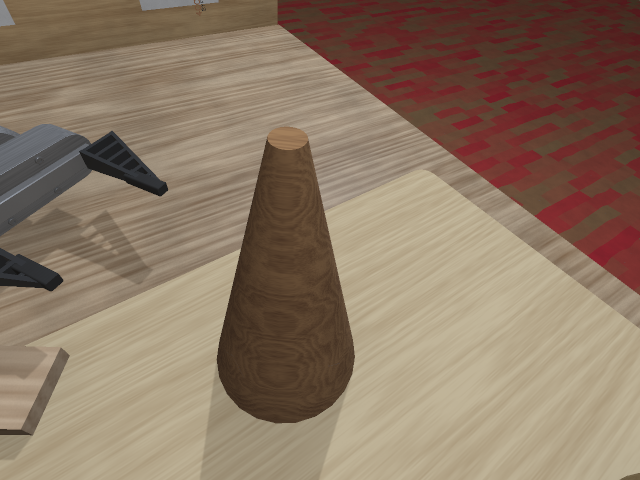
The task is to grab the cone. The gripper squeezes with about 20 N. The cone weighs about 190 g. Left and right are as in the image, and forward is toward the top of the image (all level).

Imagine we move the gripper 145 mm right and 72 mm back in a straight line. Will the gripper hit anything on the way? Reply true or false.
true
